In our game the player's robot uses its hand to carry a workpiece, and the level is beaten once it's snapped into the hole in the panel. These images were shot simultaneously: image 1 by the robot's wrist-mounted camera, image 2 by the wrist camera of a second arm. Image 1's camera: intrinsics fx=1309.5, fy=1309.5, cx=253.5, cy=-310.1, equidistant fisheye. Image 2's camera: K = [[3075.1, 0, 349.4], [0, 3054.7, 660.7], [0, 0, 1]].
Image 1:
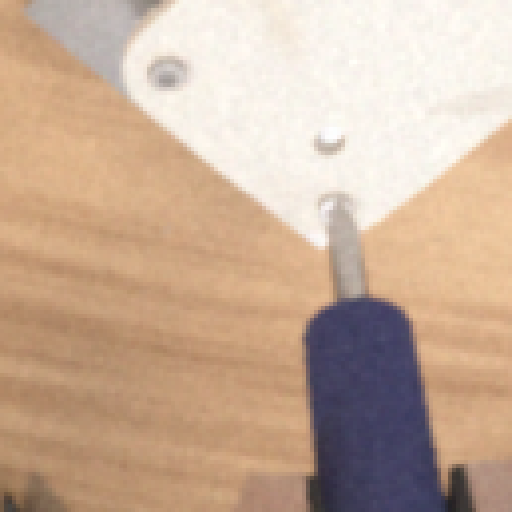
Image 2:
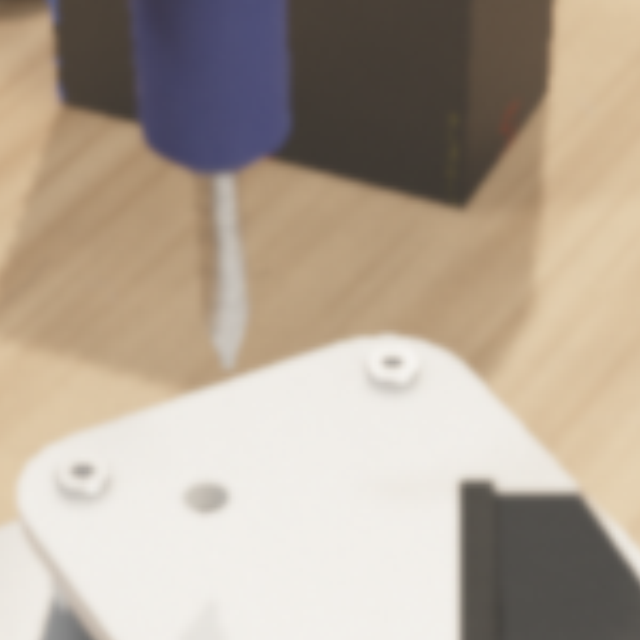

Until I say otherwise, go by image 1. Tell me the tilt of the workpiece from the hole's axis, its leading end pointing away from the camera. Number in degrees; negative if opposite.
-1.2
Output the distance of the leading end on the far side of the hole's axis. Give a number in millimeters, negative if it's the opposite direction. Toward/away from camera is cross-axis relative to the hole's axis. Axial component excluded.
-2.0
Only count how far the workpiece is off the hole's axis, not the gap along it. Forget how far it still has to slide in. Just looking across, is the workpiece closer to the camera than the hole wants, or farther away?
closer
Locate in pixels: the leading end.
(338, 197)
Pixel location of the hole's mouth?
(329, 142)
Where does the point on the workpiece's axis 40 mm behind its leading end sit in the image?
(380, 495)
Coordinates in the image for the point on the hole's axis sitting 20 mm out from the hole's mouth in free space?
(345, 254)
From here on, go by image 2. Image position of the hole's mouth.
(206, 497)
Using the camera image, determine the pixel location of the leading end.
(228, 367)
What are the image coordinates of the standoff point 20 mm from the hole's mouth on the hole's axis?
(198, 284)
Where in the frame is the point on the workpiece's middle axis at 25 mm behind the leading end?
(212, 72)
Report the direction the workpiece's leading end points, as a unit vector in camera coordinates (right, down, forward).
[0.02, 0.72, 0.69]
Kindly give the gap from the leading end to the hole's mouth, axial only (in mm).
12.9 mm
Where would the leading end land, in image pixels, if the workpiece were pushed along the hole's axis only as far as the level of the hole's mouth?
(232, 501)
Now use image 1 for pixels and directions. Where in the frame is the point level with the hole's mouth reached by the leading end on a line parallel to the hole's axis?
(328, 128)
